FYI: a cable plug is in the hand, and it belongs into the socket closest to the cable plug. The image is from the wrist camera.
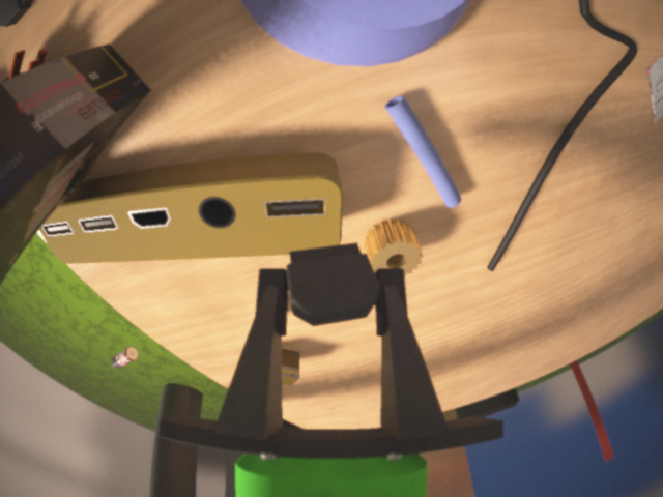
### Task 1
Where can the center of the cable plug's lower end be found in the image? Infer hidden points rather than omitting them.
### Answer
(323,253)

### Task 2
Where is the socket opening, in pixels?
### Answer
(295,208)

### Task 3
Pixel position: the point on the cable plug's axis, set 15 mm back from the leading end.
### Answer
(331,284)

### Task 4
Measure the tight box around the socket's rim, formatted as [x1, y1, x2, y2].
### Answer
[265, 199, 324, 216]

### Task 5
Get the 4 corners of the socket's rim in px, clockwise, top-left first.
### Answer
(265,202), (324,199), (324,214), (267,216)

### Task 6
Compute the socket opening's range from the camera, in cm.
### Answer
13.0 cm

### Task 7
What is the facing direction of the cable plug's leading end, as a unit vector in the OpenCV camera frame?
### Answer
[-0.19, -0.67, 0.72]

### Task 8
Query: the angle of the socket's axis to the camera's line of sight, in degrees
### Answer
35

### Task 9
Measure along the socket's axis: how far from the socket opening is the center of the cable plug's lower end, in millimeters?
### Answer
28 mm

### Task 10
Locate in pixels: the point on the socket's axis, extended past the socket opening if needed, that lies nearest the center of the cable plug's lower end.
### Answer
(293,252)

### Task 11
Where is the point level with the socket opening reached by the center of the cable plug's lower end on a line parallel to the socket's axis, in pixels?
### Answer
(320,209)

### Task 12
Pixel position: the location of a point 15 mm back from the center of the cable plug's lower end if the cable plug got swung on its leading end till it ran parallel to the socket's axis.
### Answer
(326,285)

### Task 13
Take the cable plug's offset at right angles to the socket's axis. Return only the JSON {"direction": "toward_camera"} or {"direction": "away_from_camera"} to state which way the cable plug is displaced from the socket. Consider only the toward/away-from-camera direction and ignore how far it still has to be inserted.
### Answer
{"direction": "away_from_camera"}

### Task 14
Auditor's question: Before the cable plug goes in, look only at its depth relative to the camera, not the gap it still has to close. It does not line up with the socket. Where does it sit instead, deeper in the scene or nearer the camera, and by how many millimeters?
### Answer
Deeper in the scene, 1 mm

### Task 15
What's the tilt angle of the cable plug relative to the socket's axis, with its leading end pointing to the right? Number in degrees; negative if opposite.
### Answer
-7

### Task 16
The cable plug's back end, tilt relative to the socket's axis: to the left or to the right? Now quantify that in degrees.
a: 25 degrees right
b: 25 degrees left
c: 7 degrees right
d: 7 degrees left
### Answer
c

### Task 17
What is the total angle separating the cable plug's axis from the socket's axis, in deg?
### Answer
7
